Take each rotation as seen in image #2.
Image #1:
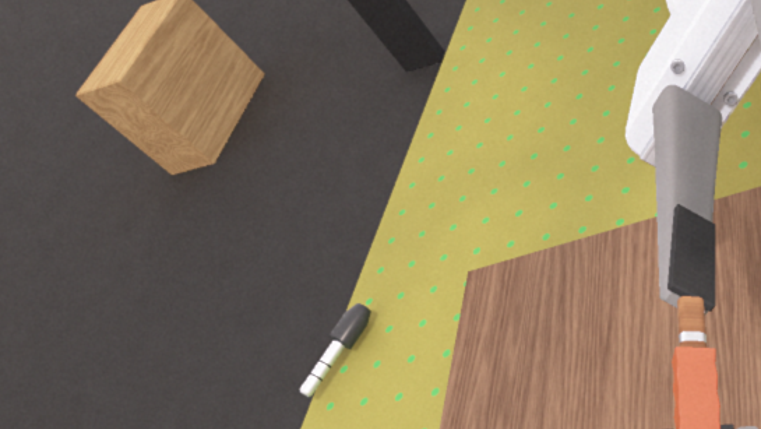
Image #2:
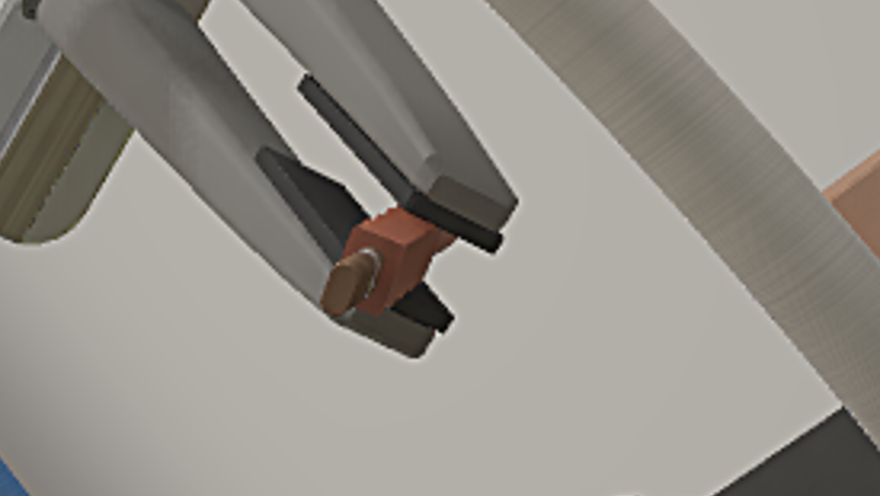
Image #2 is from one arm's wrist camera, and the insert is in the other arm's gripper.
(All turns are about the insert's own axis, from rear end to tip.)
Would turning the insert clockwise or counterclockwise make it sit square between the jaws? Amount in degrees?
11° clockwise
